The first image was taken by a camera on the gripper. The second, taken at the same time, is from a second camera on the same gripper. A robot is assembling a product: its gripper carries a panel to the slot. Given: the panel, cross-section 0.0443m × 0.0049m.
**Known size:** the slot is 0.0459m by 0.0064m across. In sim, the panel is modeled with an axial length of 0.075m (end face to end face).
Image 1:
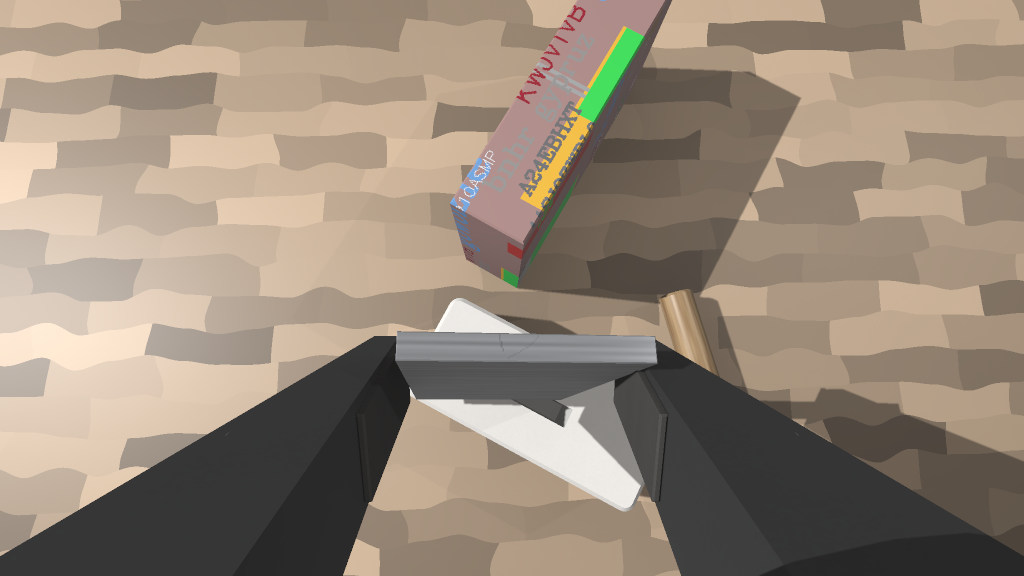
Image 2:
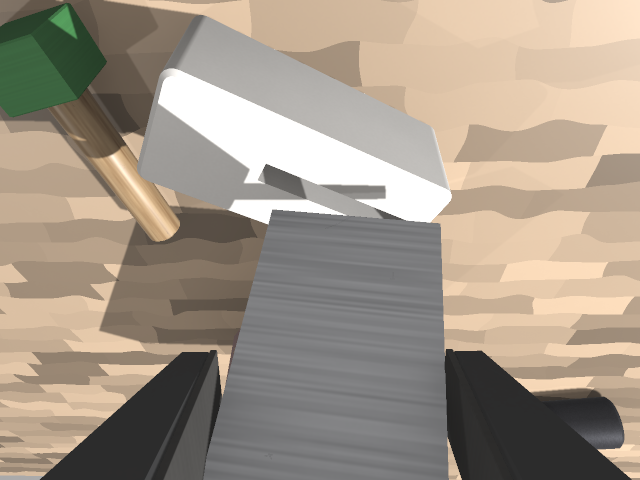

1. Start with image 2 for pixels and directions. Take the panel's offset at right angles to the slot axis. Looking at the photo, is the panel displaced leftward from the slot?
No
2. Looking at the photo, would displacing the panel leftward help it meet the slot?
Yes
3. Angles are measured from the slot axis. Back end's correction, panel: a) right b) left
a
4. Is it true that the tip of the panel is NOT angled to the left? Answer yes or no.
yes
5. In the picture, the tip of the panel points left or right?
right
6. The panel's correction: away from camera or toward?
Away from the camera.
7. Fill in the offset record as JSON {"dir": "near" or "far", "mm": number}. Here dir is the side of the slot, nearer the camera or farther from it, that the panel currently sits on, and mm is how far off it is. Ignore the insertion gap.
{"dir": "near", "mm": 2}
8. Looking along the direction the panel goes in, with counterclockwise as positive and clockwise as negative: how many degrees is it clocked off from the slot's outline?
28°
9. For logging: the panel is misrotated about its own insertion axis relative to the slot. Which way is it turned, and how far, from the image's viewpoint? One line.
counterclockwise 28 degrees
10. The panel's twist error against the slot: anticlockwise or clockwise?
The twist error is anticlockwise.
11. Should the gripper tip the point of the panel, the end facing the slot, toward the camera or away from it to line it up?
Away from it
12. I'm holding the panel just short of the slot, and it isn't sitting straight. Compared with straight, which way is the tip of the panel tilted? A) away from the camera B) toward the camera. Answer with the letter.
B
